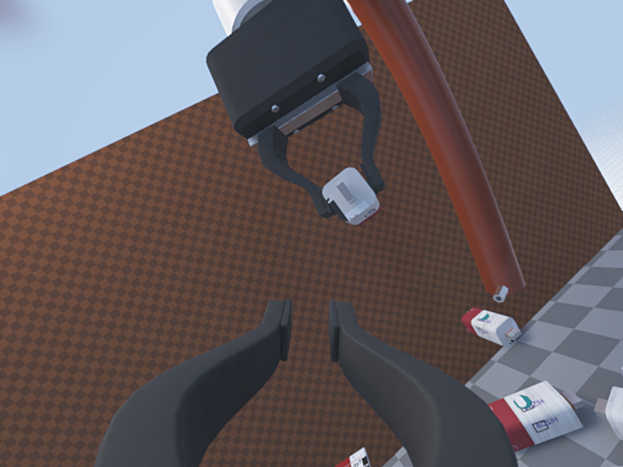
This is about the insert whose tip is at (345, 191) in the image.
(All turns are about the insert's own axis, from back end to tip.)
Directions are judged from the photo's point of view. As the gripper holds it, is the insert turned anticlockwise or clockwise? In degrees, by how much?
Anticlockwise, 11°
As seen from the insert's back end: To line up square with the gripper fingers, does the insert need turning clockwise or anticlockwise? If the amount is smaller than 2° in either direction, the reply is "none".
Anticlockwise
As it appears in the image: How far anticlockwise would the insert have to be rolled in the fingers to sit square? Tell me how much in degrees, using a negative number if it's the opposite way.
-11
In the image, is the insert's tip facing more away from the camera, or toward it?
Toward
